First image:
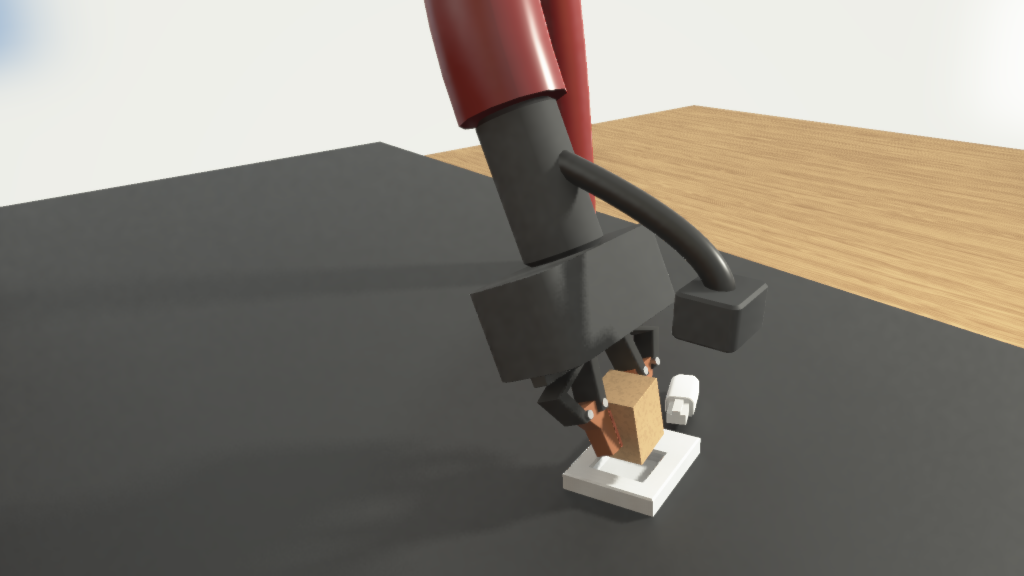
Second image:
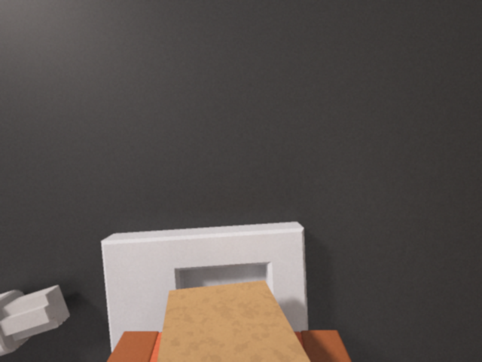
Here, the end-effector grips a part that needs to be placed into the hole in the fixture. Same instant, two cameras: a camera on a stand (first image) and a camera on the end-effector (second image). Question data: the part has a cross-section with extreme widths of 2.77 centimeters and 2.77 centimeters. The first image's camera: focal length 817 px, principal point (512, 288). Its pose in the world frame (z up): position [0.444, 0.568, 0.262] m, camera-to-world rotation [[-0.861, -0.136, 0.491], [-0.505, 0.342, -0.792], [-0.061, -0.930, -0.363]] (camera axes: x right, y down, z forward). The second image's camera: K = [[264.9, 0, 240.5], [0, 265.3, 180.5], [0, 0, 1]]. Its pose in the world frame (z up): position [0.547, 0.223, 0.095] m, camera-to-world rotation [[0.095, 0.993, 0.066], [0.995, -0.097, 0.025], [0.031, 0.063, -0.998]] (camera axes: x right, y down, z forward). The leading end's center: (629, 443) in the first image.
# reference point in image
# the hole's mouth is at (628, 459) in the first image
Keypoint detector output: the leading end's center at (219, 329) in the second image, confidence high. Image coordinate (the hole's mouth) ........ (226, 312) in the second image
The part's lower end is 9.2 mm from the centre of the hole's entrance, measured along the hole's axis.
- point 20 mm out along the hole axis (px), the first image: (628, 427)
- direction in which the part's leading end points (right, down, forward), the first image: [0.19, 0.88, 0.44]
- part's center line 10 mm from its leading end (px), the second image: (223, 354)
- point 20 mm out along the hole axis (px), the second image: (224, 355)
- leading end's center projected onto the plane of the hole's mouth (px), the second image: (221, 311)
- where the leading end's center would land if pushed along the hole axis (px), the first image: (629, 458)
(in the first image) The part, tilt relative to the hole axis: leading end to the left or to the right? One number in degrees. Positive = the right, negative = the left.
6.6
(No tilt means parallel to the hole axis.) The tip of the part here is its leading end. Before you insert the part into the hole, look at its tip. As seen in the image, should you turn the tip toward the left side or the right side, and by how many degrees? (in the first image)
The left side, 6.6 degrees
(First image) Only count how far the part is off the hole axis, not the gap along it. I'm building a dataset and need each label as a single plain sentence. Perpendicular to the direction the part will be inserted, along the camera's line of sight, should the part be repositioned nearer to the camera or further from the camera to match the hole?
It should be repositioned nearer to the camera.
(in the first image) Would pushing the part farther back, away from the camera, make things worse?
Yes
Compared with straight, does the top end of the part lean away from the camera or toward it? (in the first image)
toward
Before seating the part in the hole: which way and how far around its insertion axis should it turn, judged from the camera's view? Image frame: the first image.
counterclockwise 2.0°
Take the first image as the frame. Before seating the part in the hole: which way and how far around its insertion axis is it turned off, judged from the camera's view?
clockwise 2.0°
